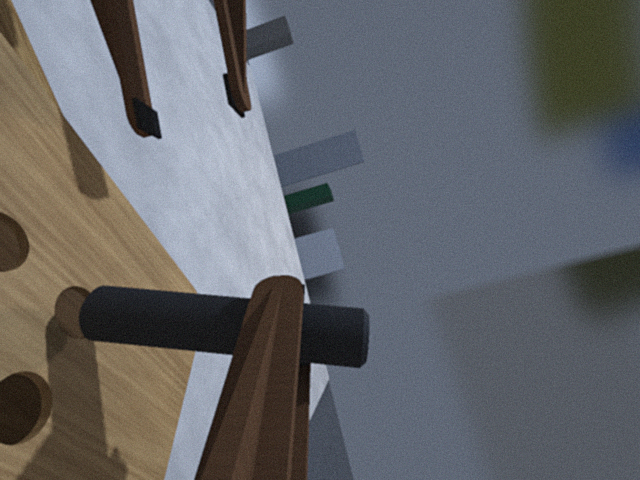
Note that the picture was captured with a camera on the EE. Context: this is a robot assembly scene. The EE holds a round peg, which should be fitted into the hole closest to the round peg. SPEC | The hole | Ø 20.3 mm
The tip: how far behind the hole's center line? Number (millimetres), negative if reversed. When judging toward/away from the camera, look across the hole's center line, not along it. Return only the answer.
-3.5
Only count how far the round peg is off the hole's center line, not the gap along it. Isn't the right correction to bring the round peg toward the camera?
No
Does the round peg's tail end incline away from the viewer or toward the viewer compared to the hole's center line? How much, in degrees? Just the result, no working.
Away, 3°
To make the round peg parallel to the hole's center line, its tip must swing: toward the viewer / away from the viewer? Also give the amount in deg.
Away, 3°
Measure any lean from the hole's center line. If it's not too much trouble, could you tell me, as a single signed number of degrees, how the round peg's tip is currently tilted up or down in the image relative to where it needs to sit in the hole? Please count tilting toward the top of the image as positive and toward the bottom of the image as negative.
+20°
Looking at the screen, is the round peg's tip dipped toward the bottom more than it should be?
No
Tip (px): [95, 312]
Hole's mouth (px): [78, 312]
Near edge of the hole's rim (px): [55, 318]
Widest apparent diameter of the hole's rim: 54 px
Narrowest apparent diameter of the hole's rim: 44 px
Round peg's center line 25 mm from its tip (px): [160, 318]
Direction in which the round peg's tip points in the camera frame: [-0.99, -0.07, 0.08]
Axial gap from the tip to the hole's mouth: 9.7 mm
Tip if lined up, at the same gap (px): [101, 305]
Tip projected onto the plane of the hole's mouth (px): [72, 318]
